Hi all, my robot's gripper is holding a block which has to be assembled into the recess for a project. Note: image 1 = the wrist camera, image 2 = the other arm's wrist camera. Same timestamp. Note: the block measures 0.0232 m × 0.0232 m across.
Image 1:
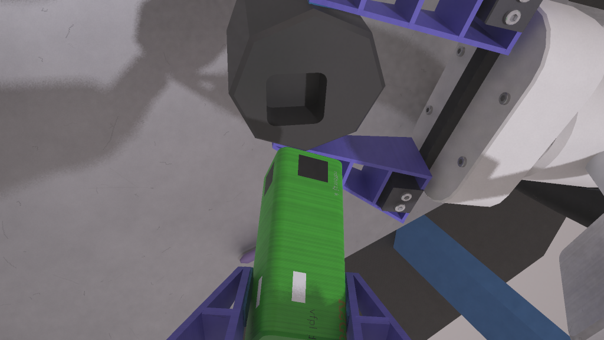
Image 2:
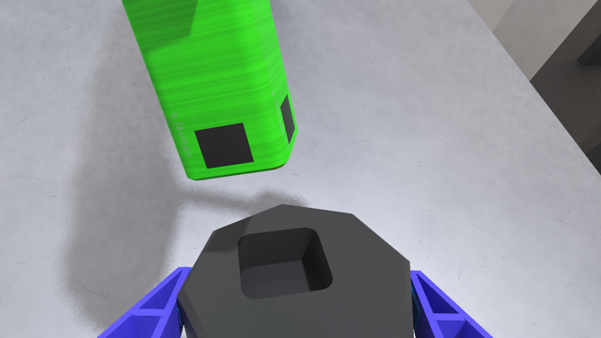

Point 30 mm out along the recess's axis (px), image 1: (308, 146)

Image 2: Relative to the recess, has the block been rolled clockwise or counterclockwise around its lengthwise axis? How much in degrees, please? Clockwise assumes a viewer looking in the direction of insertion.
Clockwise, 17°
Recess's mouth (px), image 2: (282, 259)
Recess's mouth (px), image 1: (296, 100)
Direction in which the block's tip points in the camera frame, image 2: [0.21, 0.89, 0.41]
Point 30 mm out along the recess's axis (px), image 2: (282, 170)

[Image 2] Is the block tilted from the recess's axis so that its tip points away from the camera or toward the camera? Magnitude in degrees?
Toward, 10°
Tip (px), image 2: (247, 154)

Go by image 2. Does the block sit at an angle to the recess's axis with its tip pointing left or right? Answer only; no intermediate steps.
Right

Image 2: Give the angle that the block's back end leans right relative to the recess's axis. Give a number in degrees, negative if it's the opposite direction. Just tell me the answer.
-12
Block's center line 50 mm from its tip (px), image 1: (294, 313)
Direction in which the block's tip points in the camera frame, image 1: [0.04, -0.80, 0.60]
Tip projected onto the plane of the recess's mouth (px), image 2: (253, 256)

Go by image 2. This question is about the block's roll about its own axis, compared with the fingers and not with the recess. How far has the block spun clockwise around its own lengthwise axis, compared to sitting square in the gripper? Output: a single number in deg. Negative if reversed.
+18
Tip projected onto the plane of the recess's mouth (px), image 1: (289, 117)
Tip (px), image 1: (301, 170)

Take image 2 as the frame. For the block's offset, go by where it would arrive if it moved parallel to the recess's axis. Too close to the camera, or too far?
Too far.

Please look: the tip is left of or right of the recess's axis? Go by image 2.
Left

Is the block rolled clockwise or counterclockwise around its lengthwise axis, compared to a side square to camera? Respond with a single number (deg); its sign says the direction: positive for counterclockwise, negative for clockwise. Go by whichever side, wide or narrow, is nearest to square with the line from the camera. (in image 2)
-20
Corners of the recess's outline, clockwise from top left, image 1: (265, 74), (327, 72), (323, 123), (267, 126)

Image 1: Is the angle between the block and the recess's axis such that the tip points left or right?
Right

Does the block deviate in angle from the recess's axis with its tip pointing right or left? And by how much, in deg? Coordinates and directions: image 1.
Right, 13°

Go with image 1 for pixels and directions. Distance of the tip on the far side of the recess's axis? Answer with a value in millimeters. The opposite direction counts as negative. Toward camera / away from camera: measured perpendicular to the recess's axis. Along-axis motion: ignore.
+7.1

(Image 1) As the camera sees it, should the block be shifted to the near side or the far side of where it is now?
the near side
